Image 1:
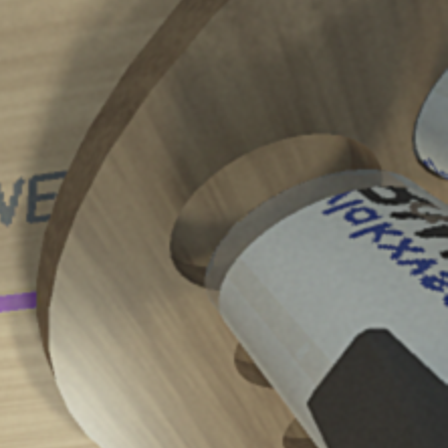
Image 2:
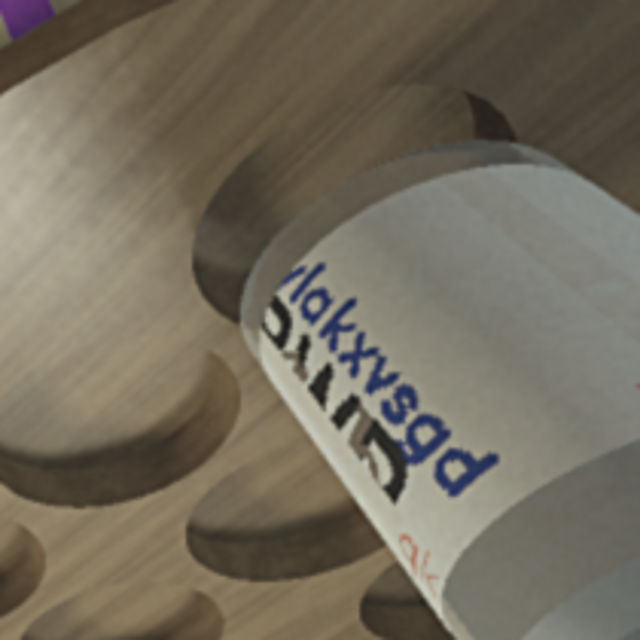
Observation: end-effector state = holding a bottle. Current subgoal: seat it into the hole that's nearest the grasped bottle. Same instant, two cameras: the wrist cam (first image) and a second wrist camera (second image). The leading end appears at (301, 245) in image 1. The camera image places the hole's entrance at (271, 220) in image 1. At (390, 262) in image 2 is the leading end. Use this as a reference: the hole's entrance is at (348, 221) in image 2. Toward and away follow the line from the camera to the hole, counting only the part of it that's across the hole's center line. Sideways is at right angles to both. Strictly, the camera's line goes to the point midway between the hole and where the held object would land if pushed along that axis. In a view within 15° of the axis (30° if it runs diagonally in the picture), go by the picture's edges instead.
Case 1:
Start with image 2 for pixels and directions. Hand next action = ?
It's lined up and straight, so guide it straight in.

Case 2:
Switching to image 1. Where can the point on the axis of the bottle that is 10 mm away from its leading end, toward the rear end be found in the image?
(351, 294)

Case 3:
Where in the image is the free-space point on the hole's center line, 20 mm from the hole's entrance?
(368, 316)

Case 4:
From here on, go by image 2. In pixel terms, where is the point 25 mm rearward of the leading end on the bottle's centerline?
(603, 474)

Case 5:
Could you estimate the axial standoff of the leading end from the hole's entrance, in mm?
6.3 mm

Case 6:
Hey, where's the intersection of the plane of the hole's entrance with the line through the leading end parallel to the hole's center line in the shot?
(351, 223)

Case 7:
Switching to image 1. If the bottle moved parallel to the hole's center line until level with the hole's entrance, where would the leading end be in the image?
(275, 219)
